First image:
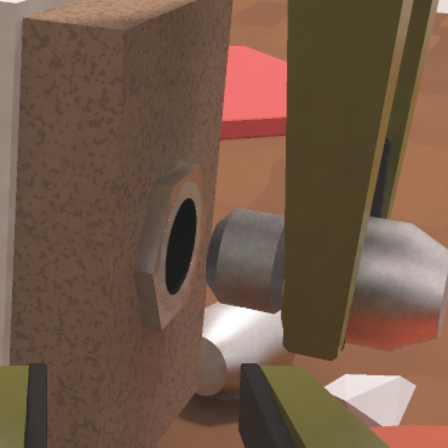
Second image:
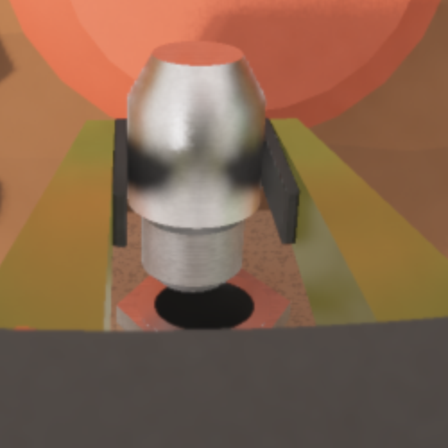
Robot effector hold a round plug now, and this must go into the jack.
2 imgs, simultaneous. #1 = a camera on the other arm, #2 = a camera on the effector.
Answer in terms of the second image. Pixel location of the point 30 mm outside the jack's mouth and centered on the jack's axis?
[210, 138]
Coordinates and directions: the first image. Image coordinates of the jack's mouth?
[181, 246]
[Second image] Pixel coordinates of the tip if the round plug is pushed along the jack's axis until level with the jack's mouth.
[190, 301]
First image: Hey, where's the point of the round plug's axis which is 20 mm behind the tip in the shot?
[333, 275]
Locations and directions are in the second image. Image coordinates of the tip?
[191, 273]
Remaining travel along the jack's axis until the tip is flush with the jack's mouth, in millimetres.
5.6 mm
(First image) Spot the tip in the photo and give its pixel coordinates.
[215, 253]
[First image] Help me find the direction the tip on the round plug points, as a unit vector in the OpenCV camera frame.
[-0.92, -0.17, 0.37]
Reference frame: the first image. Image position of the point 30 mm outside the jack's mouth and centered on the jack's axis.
[358, 279]
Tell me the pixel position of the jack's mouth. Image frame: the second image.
[204, 304]
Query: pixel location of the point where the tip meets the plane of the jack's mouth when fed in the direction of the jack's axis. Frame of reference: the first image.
[184, 247]
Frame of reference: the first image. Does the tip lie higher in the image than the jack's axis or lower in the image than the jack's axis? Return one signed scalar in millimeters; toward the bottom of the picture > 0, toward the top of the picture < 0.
0.0
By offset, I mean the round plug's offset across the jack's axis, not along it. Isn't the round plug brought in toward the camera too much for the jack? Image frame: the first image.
No
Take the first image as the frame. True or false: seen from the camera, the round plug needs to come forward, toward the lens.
True
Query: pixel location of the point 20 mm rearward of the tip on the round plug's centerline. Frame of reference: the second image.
[195, 163]
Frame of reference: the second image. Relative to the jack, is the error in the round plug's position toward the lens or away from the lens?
Away from the lens
